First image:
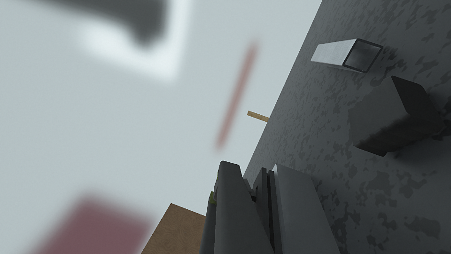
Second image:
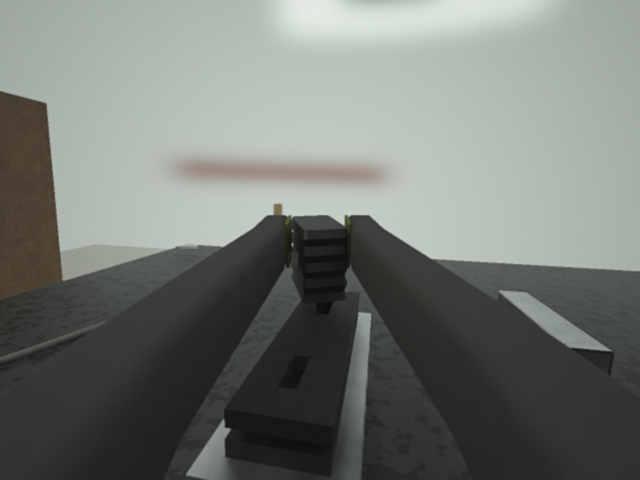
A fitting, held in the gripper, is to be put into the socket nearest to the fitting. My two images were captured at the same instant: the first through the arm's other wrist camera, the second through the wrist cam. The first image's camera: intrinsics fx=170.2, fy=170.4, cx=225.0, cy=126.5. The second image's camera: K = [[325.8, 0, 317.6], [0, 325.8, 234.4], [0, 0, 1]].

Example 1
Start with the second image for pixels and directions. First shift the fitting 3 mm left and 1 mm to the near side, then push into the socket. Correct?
Not yet. That move goes the wrong way. Tilt the fitting's tail end 5 degrees to the far side, pivoting on its tip. Turn it 24 degrees clockwise, as seen from its tail end. Shift the fitting 3 mm right and 1 mm to the near side. Then guide it straight in.
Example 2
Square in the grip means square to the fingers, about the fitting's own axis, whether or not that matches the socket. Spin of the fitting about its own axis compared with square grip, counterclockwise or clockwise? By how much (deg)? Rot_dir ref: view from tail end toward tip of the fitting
14 degrees counterclockwise
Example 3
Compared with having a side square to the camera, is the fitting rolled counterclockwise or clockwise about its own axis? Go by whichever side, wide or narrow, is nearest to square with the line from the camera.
counterclockwise
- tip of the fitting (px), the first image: [254, 195]
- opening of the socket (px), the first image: [256, 193]
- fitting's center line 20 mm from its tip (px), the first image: [232, 188]
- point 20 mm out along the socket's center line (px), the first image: [234, 185]
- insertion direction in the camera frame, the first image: [0.94, 0.34, -0.04]
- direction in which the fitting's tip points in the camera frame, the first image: [0.96, 0.29, 0.04]
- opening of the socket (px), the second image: [324, 306]
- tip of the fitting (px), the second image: [316, 303]
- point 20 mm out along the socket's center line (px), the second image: [326, 258]
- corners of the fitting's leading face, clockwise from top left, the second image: [308, 296], [317, 295], [326, 310], [316, 311]
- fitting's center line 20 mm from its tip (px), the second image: [317, 256]
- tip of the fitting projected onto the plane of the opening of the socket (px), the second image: [316, 305]
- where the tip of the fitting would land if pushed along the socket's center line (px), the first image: [254, 195]
